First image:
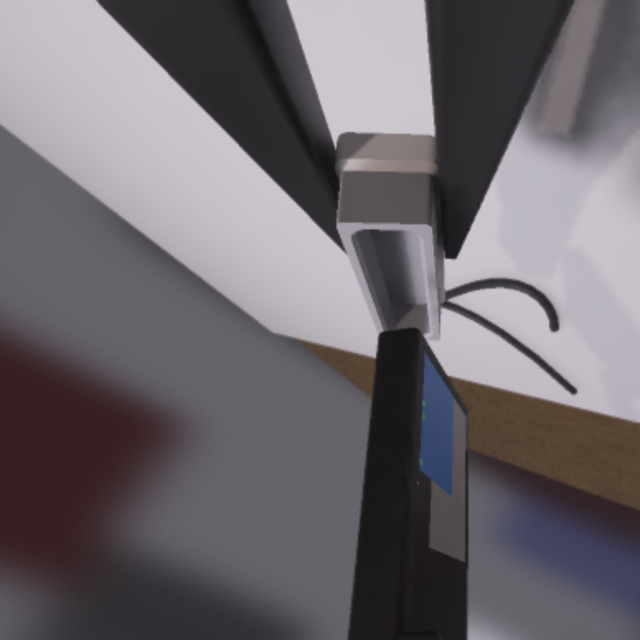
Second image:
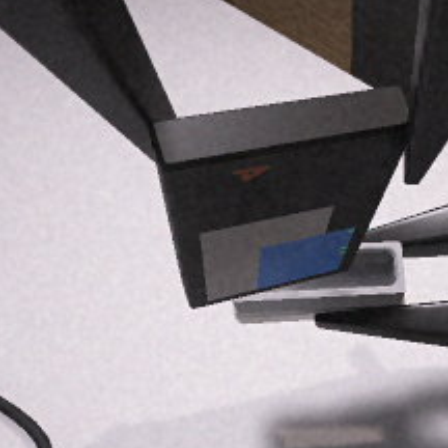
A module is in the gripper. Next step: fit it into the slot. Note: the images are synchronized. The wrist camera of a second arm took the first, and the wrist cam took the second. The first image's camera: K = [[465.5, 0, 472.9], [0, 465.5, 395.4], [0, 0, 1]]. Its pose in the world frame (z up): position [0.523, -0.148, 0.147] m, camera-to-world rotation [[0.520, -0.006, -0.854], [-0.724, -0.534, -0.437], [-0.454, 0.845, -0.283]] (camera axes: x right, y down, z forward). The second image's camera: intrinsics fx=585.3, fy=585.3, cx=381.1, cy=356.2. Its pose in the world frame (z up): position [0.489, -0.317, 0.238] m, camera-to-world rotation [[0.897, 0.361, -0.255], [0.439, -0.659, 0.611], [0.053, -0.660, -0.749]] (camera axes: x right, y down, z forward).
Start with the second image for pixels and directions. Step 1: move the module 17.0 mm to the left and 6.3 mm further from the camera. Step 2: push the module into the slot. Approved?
No. That move goes the wrong way. Swing the module's tail end 9.2° to the left, pivoting on its leading end. Twist it 15.1° clockwise, as seen from its tail end. Move the module 17.0 mm to the right and 6.3 mm further from the camera. Then slide it straight in.
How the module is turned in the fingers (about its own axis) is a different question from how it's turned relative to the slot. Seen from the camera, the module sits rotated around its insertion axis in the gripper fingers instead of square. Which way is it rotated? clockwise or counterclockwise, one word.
counterclockwise
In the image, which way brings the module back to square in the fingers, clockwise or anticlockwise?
clockwise
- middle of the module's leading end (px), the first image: (430, 375)
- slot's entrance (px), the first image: (400, 296)
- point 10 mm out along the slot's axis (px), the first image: (398, 329)
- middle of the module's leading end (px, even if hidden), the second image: (268, 275)
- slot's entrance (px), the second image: (317, 270)
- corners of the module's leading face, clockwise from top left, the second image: (185, 281), (338, 245), (346, 269), (193, 307)
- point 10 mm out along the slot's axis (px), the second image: (317, 259)
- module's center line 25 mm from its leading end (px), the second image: (273, 241)
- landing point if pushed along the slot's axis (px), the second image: (274, 293)
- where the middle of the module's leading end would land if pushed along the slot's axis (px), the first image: (431, 321)
